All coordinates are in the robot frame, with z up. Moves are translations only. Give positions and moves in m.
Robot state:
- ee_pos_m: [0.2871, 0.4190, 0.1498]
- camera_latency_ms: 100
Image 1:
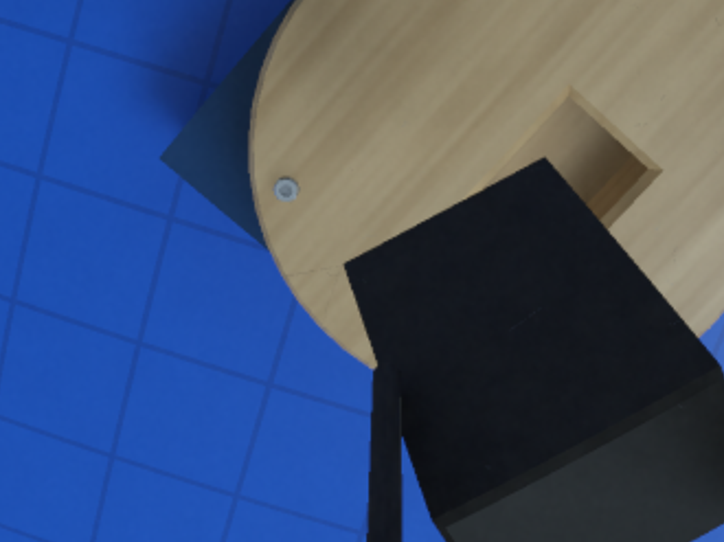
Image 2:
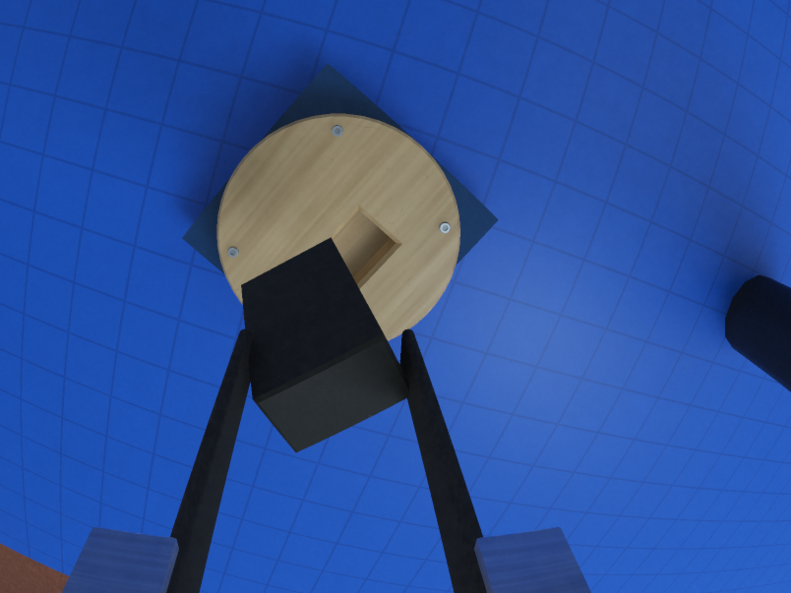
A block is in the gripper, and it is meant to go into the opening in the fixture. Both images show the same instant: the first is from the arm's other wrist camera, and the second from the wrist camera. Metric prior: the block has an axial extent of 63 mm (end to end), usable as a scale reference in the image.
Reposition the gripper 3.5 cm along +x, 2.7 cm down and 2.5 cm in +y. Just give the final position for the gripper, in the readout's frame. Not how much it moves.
[0.3221, 0.4440, 0.1228]
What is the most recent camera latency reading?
100 ms
